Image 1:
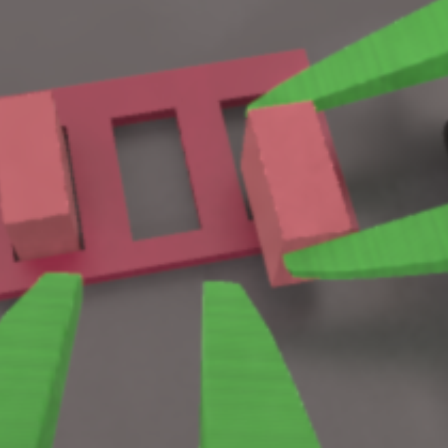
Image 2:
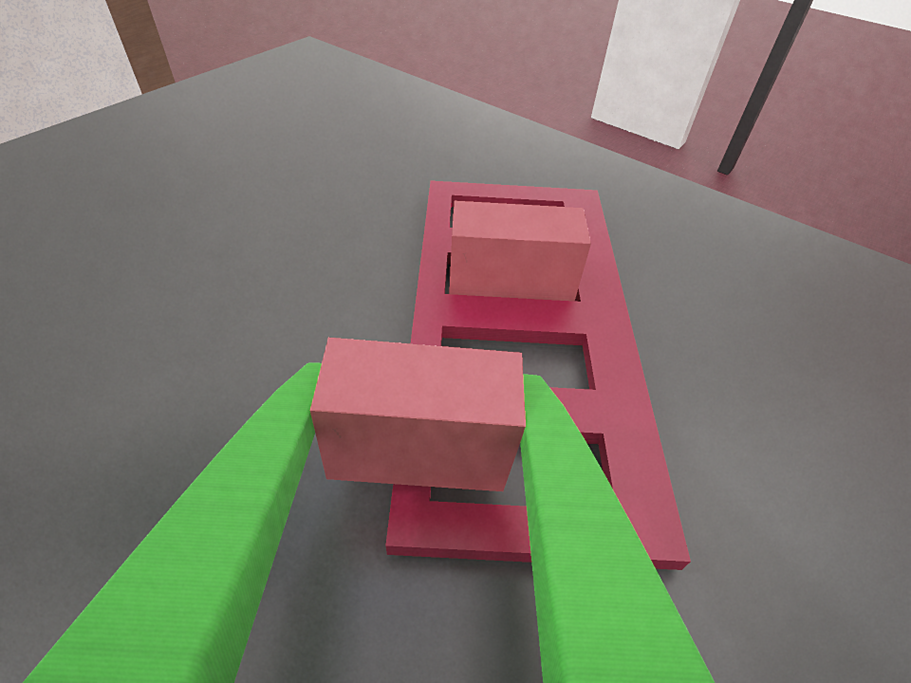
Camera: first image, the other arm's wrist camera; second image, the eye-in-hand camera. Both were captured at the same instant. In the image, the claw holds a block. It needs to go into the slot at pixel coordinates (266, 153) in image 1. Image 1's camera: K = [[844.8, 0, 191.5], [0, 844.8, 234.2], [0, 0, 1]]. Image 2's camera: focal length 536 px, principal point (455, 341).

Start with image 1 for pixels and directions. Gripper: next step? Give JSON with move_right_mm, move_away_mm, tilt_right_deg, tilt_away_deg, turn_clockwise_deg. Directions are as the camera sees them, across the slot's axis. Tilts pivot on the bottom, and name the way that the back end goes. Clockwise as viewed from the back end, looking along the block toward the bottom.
{"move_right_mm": -8.6, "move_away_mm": 21.5, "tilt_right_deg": -1, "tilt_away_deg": -3, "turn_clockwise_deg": 0}
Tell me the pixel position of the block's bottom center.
(285, 219)
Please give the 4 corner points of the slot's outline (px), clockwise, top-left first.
(218, 100), (282, 89), (316, 209), (248, 221)
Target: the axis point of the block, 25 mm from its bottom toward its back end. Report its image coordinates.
(297, 171)
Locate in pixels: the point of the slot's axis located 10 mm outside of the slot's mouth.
(268, 134)
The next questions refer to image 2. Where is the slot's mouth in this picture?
(521, 465)
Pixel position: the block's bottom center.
(418, 450)
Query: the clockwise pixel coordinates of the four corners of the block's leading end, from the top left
(340, 412), (501, 424), (503, 491), (326, 479)
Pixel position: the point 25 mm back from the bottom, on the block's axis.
(422, 385)
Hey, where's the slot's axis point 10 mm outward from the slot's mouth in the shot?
(527, 442)
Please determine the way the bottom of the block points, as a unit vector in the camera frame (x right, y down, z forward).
[-0.08, 0.64, 0.77]
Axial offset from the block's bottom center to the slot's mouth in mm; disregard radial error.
3 mm
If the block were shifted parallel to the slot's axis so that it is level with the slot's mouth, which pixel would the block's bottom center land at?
(418, 458)
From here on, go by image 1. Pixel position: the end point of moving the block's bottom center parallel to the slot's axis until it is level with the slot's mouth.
(284, 225)
